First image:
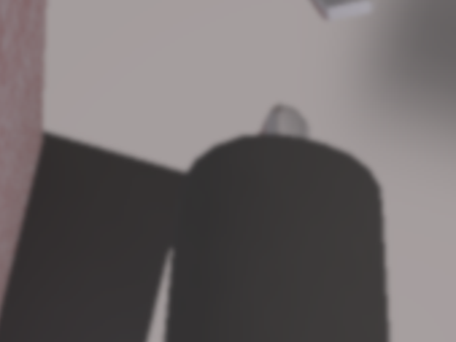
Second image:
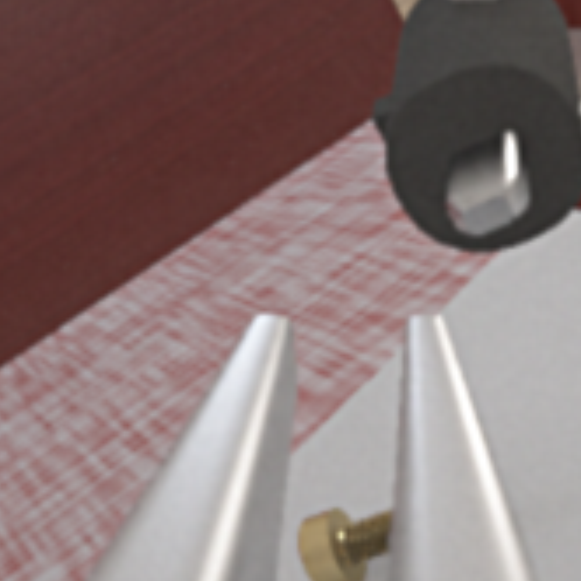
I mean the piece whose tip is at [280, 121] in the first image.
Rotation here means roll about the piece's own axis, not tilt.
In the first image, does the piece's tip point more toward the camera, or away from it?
Away
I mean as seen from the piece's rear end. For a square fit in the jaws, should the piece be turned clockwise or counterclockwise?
Counterclockwise
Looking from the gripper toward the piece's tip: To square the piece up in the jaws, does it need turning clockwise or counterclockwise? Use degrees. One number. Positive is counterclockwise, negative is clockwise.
+22
